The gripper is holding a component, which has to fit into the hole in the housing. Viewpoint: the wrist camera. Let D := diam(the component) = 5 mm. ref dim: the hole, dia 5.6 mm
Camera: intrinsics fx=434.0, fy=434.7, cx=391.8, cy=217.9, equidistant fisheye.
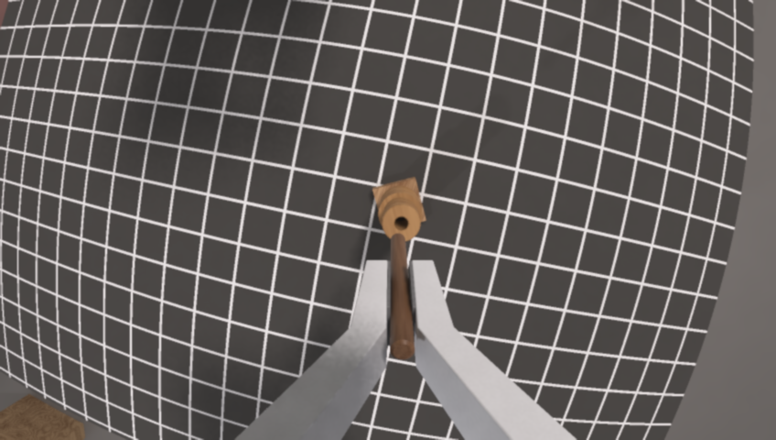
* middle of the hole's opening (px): (401, 223)
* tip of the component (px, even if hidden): (397, 239)
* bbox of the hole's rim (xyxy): [394, 216, 408, 230]
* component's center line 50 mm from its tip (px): (400, 307)
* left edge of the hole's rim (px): (394, 223)
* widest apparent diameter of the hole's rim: 14 px
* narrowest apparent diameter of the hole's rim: 14 px
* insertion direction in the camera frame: [0.00, -0.21, 0.98]
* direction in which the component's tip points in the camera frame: [0.00, -0.28, 0.96]
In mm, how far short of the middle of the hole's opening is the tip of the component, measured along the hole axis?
Can't tell exactly from nearly end-on: about 11 to 29 mm. A side view would help.
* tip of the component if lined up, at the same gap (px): (402, 238)
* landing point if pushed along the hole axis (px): (397, 224)
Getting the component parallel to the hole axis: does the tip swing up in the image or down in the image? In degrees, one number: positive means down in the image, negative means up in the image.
4.0
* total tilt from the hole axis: 4.0°
